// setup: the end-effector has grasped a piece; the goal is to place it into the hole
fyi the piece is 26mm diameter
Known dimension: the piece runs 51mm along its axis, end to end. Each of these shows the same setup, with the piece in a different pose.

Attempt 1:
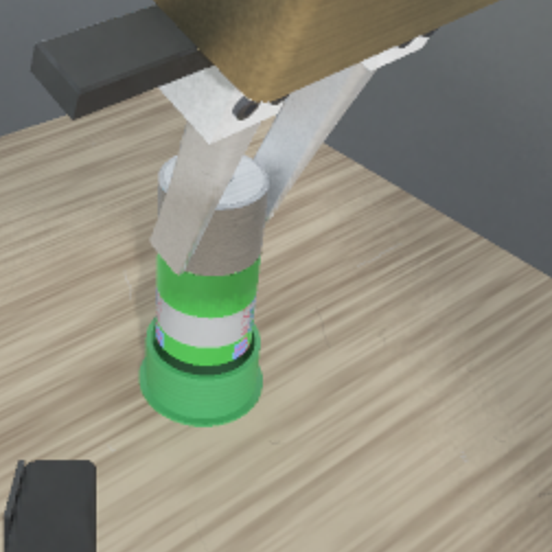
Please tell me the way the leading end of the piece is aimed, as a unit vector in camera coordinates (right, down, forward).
[-0.01, 0.78, 0.63]

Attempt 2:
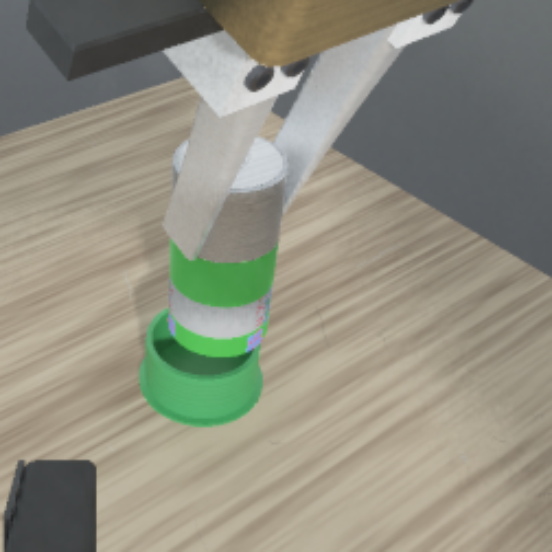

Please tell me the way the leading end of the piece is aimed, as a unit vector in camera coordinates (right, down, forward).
[-0.01, 0.78, 0.63]
